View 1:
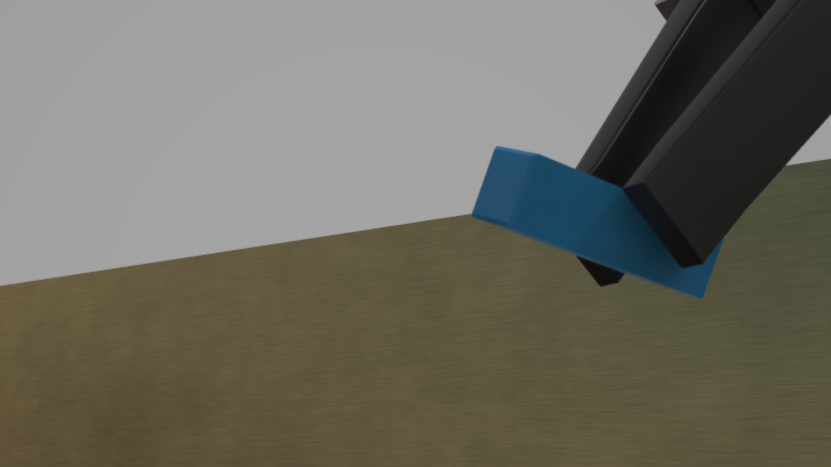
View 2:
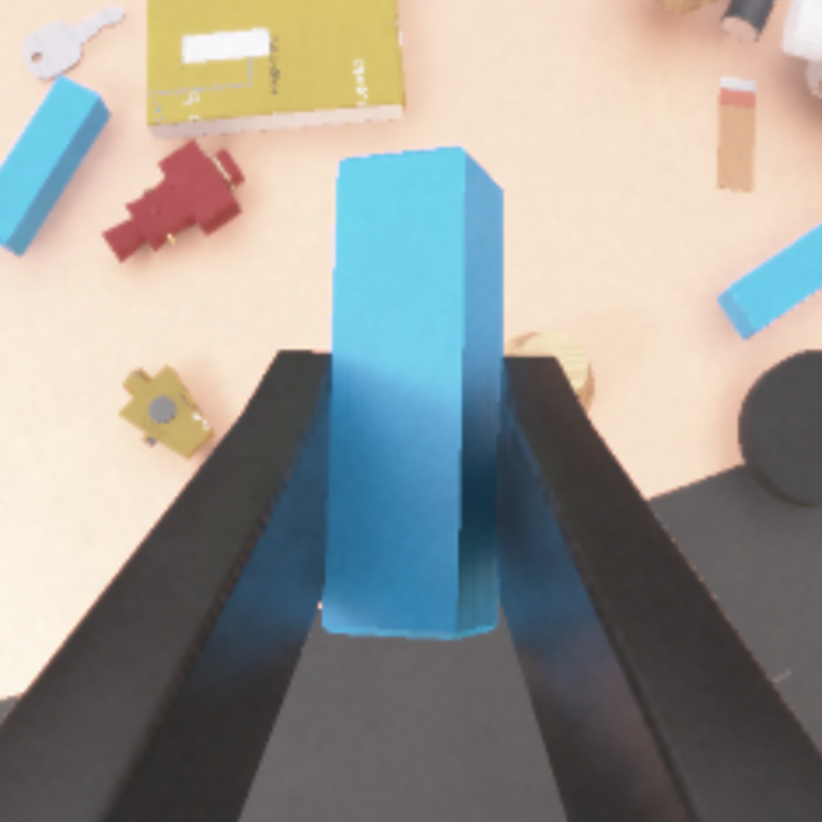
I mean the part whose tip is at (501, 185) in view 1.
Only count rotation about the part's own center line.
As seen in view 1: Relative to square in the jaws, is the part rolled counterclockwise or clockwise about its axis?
clockwise
